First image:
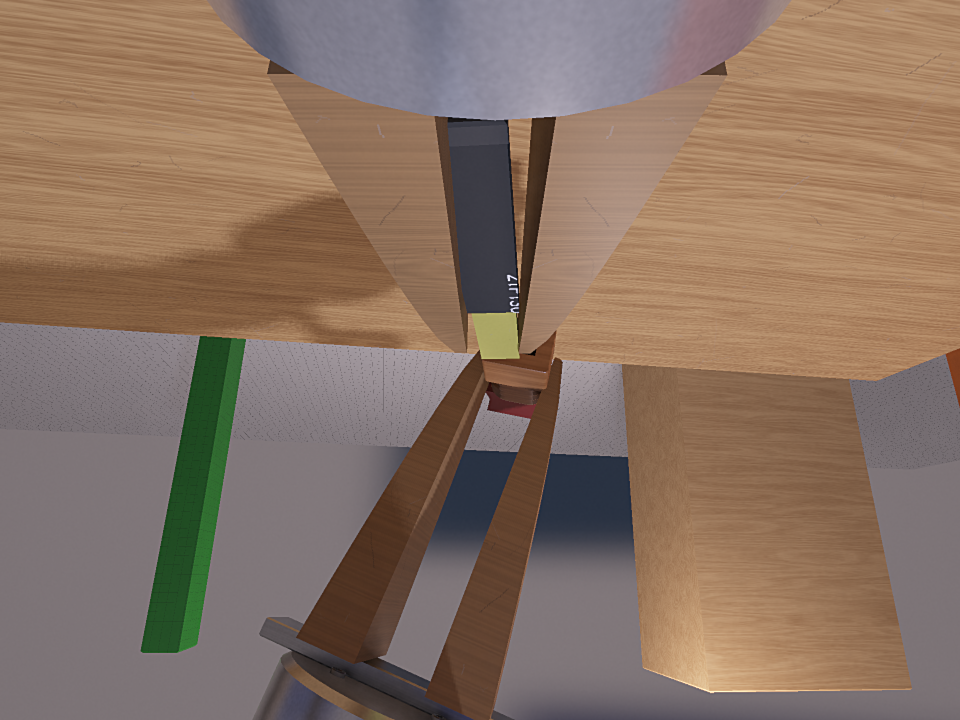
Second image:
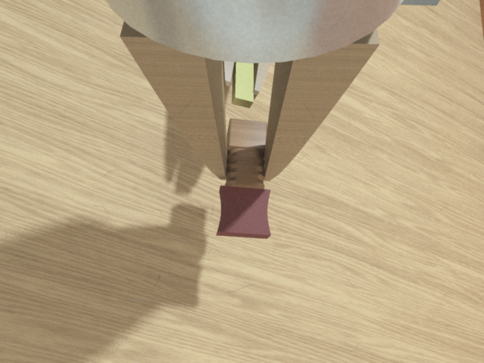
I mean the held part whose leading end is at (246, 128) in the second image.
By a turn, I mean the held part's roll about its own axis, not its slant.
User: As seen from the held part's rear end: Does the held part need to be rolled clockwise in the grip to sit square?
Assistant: No

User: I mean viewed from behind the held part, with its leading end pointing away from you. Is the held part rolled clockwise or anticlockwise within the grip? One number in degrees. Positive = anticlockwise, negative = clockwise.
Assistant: -8

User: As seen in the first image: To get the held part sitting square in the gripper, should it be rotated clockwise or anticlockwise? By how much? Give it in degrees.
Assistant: Clockwise, 8 degrees

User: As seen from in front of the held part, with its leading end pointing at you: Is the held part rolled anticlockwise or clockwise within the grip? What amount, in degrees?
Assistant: Anticlockwise, 8 degrees
